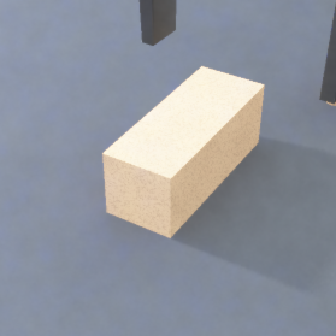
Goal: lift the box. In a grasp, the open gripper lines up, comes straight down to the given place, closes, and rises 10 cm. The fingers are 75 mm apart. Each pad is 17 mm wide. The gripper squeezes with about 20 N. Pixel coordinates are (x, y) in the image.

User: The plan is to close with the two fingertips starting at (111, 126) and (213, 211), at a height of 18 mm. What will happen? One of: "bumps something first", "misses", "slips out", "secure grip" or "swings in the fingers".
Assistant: secure grip
